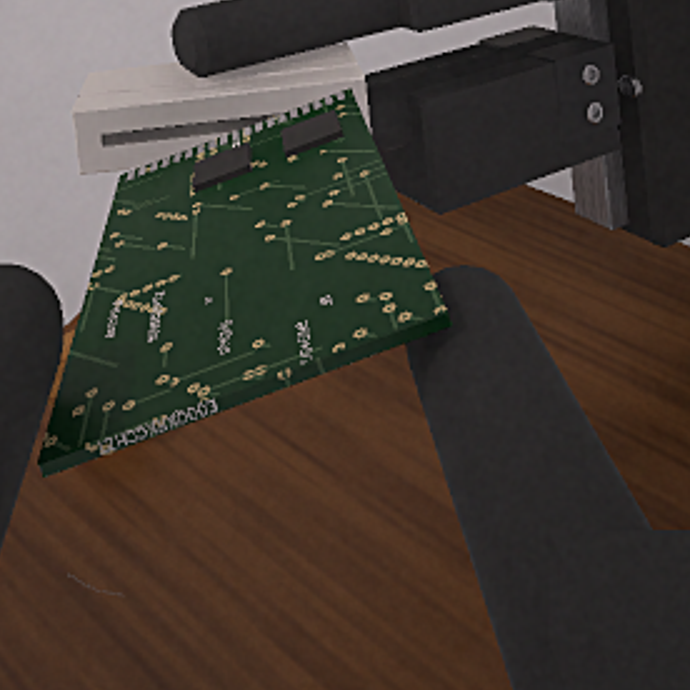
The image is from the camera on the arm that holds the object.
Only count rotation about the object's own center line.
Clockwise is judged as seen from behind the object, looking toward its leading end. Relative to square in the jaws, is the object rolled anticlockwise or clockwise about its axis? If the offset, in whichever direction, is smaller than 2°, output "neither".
anticlockwise
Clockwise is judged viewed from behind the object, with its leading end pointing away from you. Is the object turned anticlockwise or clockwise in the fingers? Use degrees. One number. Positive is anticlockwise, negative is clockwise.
21
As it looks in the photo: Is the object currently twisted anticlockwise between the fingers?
yes
